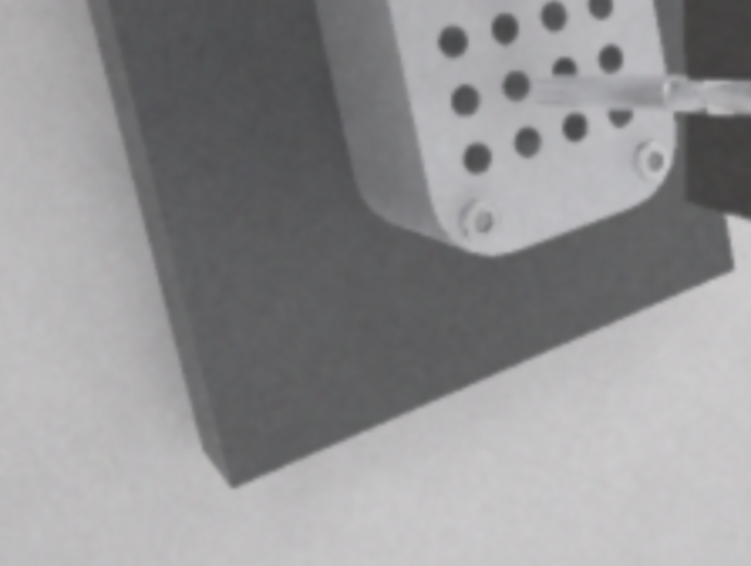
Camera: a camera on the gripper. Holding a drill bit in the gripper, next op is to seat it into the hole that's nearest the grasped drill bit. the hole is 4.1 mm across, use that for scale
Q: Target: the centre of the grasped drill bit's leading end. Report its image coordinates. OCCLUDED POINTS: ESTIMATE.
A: x=541, y=90
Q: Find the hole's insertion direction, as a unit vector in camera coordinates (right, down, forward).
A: [-0.52, -0.03, 0.86]
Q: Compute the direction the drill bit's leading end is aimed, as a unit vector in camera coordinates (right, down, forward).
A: [-0.53, 0.00, 0.85]
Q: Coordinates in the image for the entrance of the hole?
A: x=516, y=86
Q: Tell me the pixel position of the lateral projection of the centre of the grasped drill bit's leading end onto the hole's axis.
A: x=530, y=87
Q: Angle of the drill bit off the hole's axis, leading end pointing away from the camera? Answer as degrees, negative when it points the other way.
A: -0.9
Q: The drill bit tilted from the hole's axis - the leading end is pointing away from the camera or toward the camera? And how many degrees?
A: Toward, 0.9 deg
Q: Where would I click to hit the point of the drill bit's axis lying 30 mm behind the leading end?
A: x=698, y=93
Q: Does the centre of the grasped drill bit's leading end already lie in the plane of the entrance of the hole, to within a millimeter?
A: No
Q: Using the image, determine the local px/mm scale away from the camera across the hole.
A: 6.9
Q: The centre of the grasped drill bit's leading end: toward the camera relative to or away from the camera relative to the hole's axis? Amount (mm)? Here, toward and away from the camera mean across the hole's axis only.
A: Away, 1.7 mm
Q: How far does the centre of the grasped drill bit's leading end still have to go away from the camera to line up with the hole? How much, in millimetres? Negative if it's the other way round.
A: -1.7
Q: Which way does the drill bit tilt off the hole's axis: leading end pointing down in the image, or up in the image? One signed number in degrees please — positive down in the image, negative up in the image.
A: +1.8
